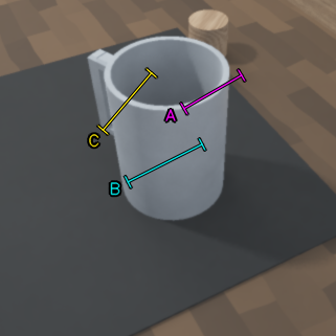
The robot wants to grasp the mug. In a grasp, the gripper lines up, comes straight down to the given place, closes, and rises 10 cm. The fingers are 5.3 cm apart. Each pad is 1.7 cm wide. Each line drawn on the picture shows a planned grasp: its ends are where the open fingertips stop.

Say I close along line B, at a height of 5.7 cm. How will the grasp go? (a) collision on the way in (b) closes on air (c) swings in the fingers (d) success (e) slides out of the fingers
a
